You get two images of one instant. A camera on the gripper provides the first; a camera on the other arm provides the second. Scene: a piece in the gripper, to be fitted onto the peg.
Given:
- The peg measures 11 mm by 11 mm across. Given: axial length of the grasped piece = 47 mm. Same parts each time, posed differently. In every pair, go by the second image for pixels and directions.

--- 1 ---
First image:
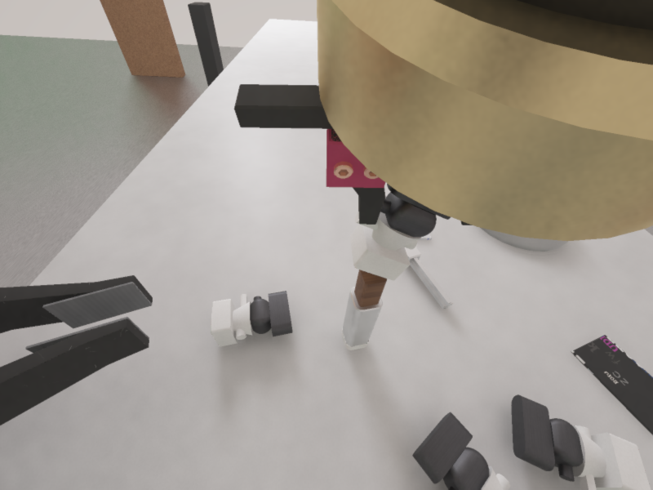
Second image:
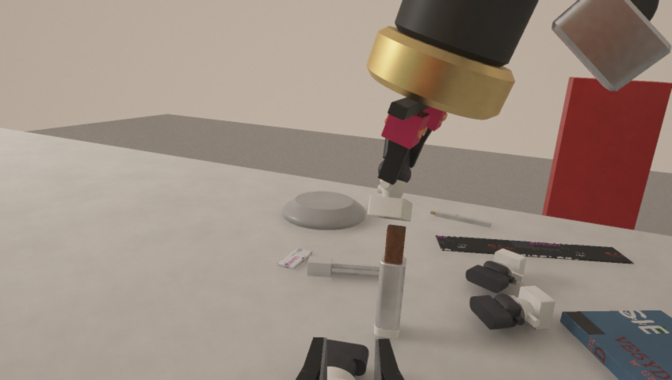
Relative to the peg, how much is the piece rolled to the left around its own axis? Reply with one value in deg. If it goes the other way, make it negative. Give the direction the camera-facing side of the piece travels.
13
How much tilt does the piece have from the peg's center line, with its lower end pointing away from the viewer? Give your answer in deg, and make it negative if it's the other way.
-24
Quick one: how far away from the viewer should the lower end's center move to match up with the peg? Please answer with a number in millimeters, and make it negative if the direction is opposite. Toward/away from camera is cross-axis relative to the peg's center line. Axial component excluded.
0
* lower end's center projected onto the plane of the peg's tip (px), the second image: (388, 227)

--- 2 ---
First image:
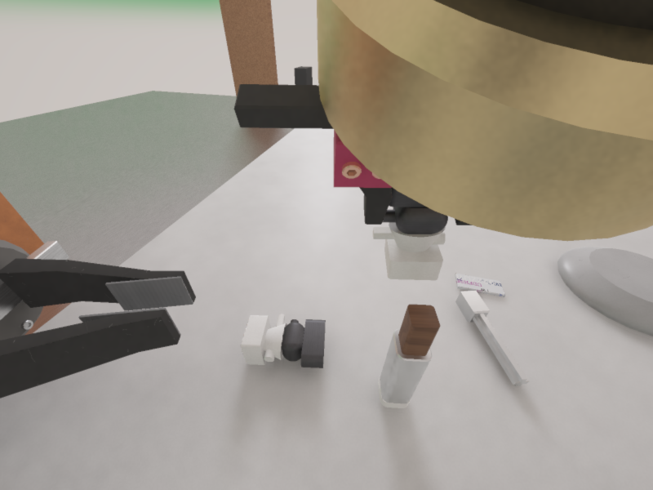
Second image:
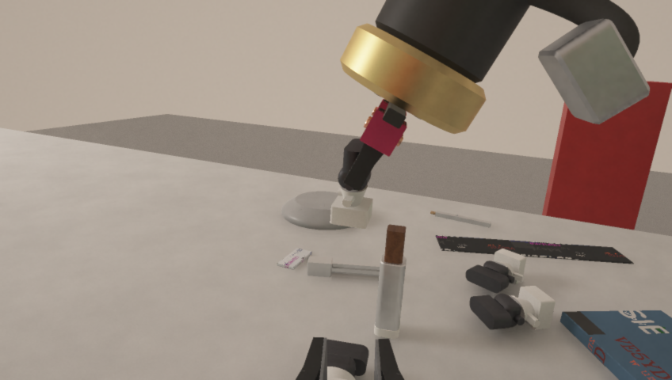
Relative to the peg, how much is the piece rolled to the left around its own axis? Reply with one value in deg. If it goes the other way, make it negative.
2
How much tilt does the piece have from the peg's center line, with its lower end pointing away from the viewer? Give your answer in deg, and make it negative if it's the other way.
4
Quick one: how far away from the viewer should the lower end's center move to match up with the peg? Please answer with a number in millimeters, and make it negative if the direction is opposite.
-2
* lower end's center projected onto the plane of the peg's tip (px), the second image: (351, 223)

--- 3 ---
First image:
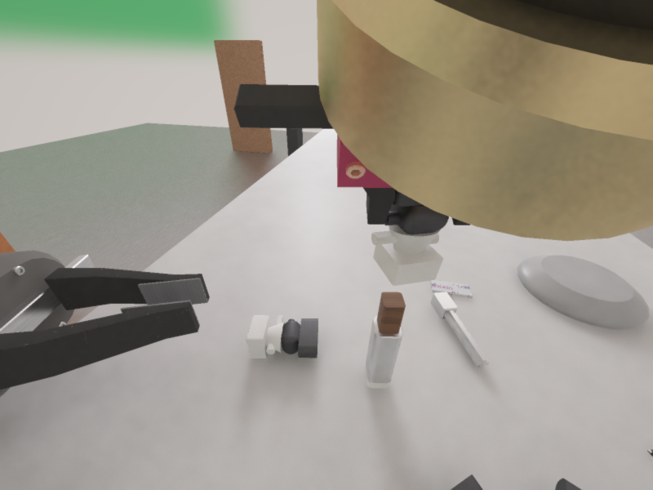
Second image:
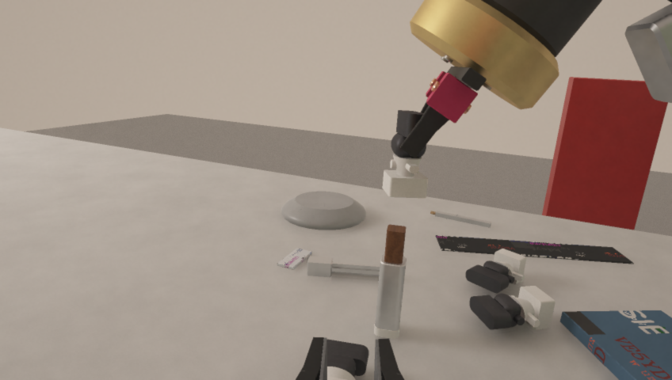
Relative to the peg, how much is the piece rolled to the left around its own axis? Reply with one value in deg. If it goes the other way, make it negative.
-16
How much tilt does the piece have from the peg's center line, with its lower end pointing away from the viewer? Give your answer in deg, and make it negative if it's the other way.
-3
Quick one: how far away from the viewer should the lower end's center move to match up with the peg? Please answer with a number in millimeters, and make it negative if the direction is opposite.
-1
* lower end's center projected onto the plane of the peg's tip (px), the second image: (400, 228)

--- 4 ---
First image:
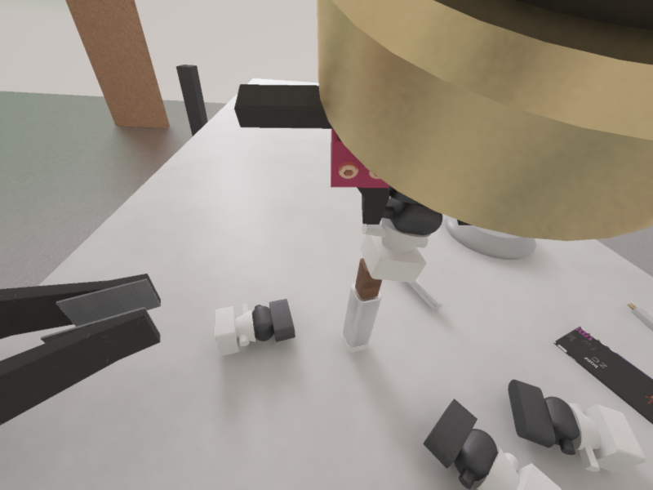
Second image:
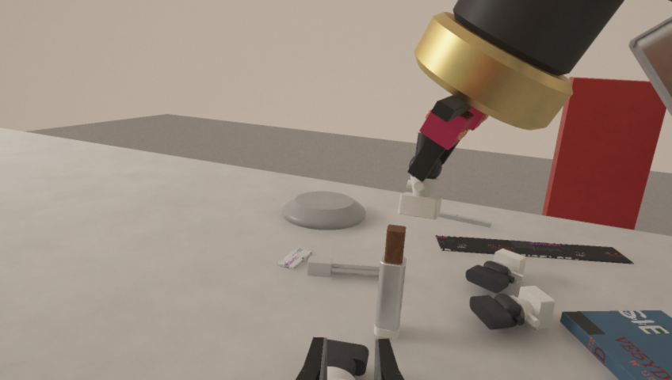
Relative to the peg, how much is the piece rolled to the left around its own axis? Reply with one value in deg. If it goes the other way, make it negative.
9
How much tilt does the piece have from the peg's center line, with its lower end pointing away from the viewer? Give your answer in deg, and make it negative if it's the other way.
-11
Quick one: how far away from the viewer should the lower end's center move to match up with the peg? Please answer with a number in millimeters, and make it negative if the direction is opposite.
1
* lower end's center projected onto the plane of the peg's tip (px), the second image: (417, 231)
